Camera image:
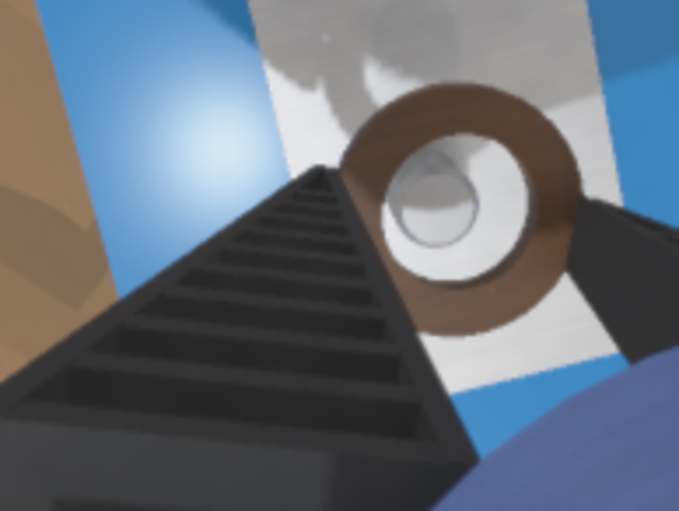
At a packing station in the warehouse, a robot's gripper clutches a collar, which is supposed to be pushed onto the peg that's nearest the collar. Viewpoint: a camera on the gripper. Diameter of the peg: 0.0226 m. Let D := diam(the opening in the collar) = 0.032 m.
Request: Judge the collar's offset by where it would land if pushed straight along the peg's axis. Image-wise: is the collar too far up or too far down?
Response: Too far up

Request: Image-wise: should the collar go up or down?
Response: Down

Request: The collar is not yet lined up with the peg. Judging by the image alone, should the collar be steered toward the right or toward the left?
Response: Toward the right

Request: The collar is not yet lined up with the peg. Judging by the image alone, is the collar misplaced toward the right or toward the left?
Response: Toward the left
